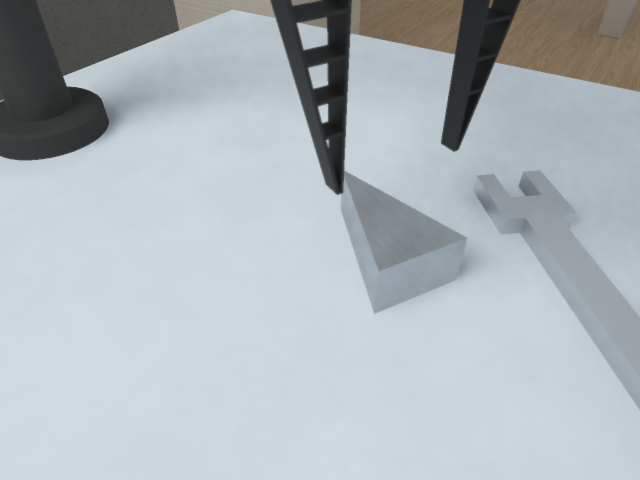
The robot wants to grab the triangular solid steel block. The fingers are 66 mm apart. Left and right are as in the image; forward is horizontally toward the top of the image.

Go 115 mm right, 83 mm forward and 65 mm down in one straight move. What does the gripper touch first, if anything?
The wrench
